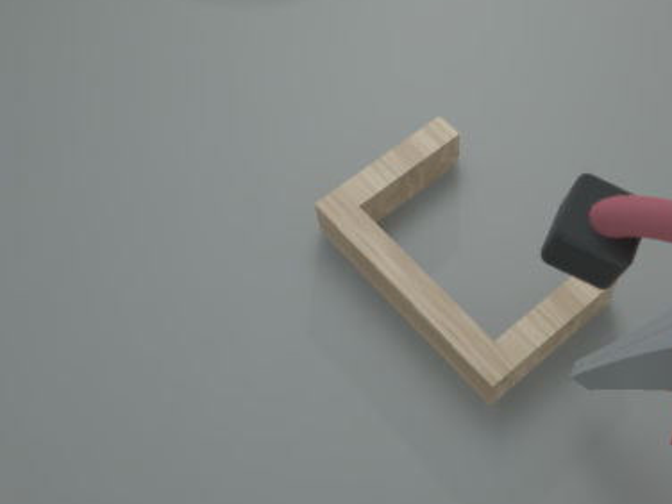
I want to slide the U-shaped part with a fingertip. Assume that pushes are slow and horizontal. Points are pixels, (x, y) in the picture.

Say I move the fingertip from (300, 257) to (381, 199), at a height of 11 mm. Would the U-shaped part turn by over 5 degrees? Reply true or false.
true
